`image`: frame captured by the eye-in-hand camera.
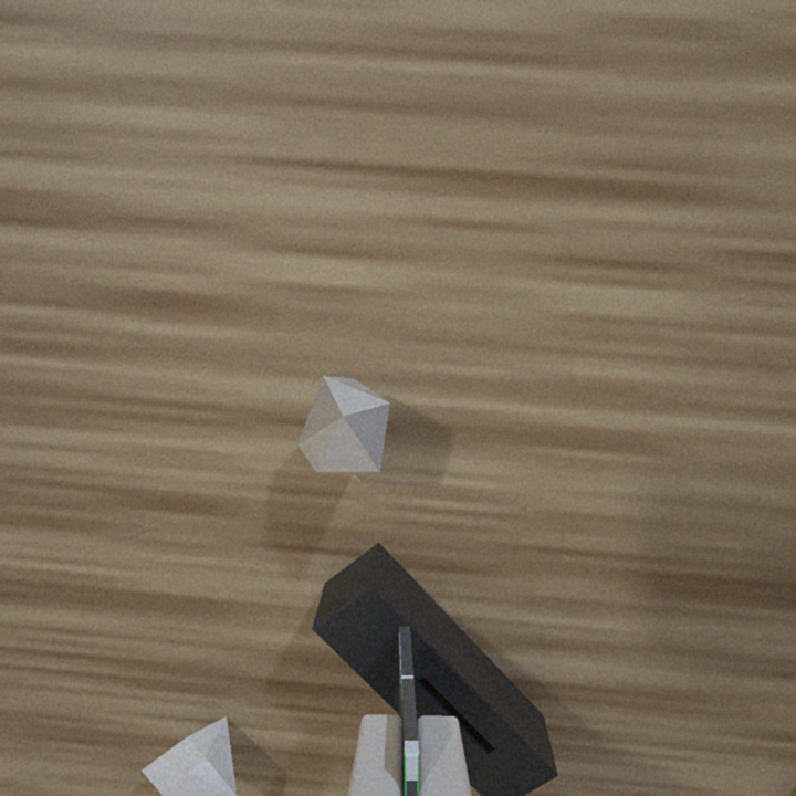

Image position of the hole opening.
[455, 716]
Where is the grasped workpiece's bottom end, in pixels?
[404, 677]
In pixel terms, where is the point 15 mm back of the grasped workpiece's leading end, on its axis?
[407, 734]
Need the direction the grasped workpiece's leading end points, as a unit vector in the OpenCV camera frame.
[-0.01, -0.21, 0.98]
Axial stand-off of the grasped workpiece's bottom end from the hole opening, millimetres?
3.0 mm
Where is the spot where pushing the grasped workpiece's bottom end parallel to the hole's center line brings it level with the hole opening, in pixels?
[405, 667]
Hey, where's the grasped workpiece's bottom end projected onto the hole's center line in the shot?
[456, 727]
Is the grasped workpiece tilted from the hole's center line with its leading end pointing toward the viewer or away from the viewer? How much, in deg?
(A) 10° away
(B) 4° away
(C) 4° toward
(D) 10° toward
B
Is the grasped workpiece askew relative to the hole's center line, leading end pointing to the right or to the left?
left
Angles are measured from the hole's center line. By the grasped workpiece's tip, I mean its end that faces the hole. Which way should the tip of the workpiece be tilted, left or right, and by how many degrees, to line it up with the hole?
Right, 4 degrees
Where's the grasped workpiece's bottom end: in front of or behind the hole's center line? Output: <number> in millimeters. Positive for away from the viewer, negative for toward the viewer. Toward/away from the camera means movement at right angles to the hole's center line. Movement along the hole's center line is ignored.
-12.4
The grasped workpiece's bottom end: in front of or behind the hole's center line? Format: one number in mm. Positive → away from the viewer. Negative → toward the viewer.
-12.4
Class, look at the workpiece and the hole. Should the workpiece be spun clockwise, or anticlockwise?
anticlockwise
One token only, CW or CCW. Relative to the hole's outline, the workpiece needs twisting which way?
CCW
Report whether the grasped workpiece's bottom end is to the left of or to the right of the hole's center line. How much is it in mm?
10.7 mm left
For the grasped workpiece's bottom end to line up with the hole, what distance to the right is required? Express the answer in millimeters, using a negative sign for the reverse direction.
10.7
